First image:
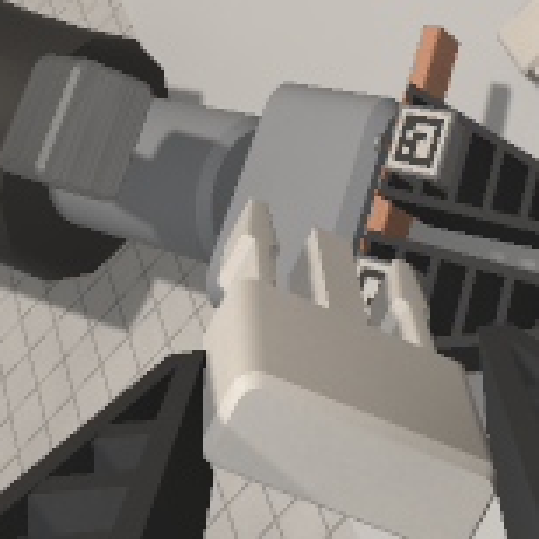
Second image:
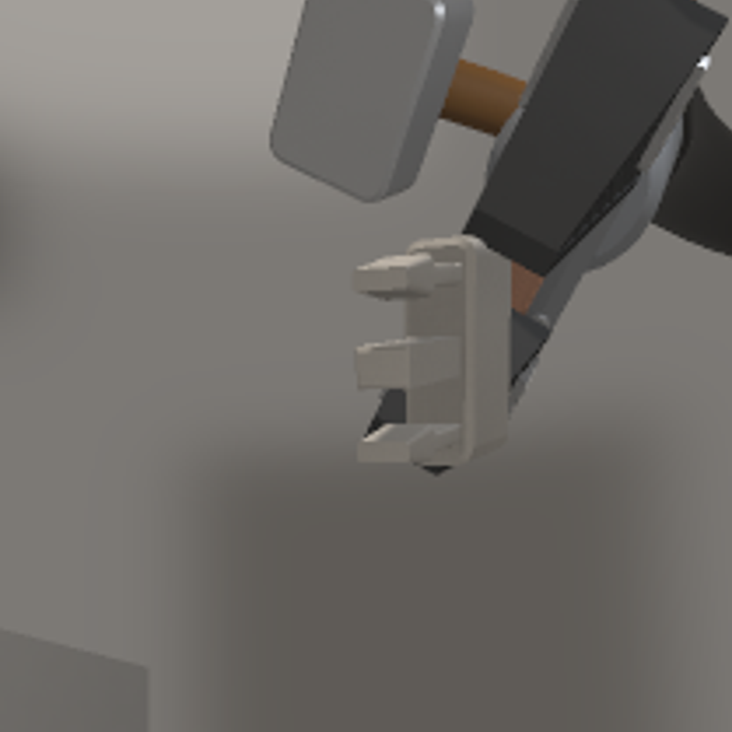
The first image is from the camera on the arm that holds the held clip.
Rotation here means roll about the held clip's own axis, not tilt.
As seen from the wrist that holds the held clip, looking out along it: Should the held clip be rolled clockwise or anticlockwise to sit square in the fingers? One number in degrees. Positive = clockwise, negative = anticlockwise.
-32
